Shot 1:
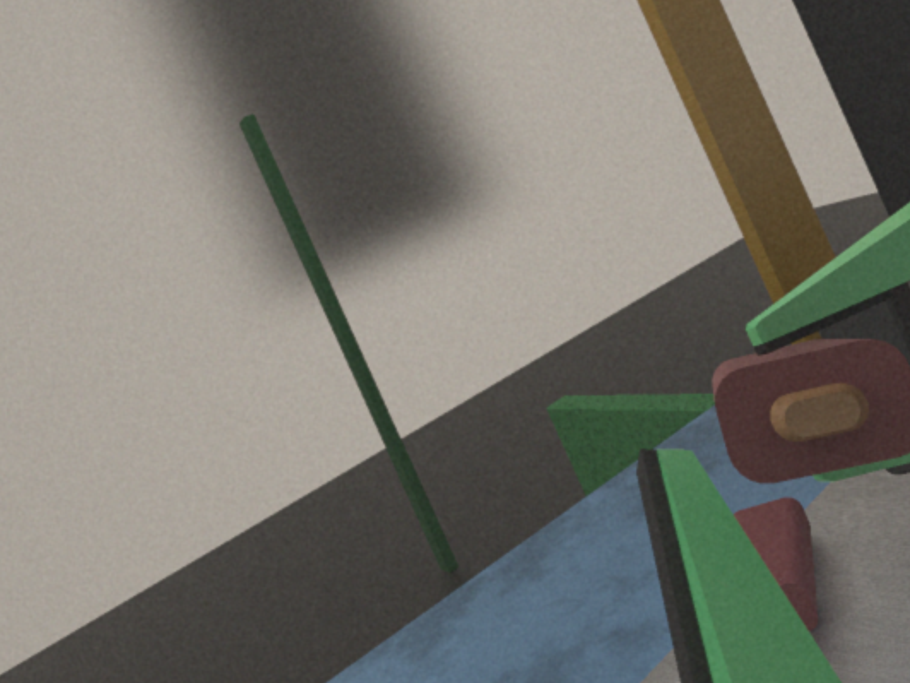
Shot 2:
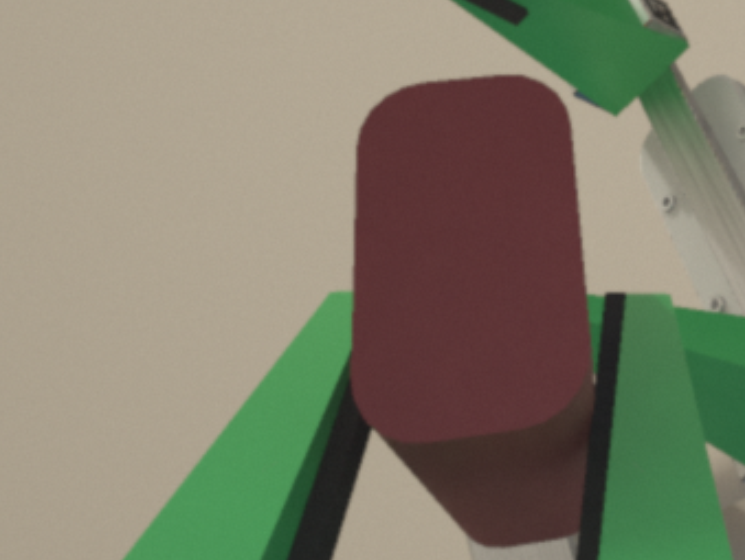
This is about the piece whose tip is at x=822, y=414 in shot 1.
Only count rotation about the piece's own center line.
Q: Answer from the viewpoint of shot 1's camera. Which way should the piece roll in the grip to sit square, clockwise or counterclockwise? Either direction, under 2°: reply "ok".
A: counterclockwise
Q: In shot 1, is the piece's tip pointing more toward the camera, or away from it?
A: toward
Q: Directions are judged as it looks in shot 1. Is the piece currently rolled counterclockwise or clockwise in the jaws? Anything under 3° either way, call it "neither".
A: clockwise
